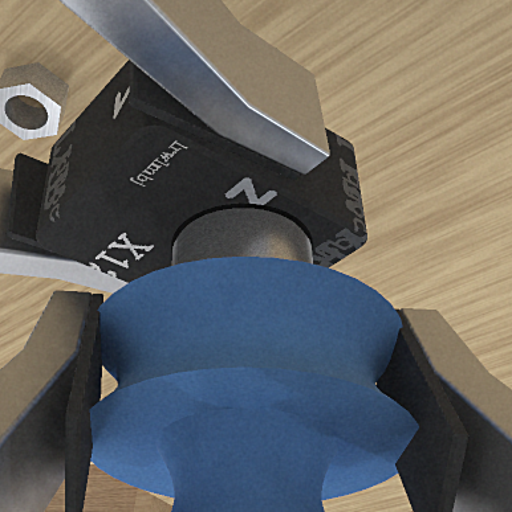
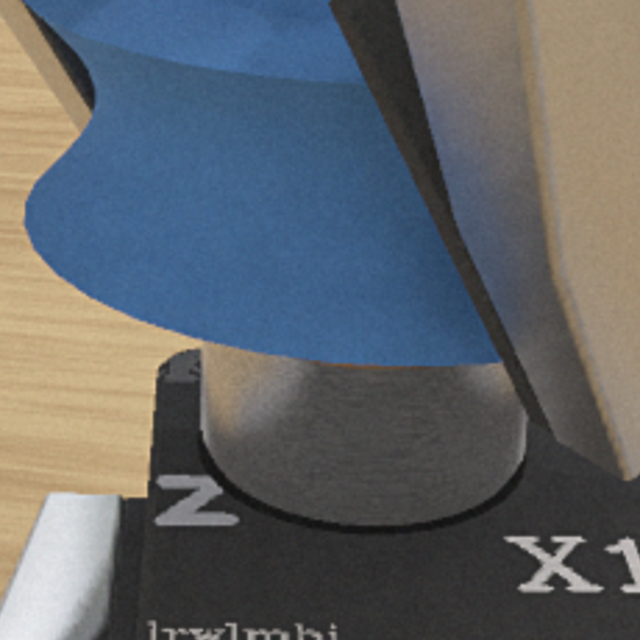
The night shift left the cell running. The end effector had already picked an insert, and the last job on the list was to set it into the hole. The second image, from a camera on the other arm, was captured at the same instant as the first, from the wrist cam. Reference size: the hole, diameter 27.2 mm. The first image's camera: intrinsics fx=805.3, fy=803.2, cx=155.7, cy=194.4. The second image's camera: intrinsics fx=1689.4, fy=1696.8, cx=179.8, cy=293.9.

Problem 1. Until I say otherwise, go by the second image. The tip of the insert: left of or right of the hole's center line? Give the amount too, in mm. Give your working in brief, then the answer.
Tip at [361, 442], hole at [360, 445]
Gap along the axis ≈ 0.2 mm
Pushed straight in, it lands at [361, 444]
Its miss has a component of 1.0 px right
Scale that way ≈ 12.07 px/mm
Offset = 1.0 / 12.07 = 0.1 mm
Answer: 0.1 mm right
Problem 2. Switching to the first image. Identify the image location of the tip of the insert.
[241, 249]
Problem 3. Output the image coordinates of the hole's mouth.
[241, 247]
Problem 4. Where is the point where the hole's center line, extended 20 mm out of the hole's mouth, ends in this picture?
[244, 338]
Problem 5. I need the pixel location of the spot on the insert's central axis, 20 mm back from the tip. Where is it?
[243, 340]
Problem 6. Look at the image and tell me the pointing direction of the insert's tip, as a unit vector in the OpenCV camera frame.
[0.05, -0.77, 0.64]
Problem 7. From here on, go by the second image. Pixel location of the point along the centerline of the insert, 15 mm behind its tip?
[370, 277]
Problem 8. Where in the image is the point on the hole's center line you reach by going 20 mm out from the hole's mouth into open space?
[371, 222]
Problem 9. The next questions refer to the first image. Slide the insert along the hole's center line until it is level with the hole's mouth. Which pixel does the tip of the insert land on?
[241, 248]
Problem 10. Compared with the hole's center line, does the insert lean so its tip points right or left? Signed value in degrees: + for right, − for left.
0
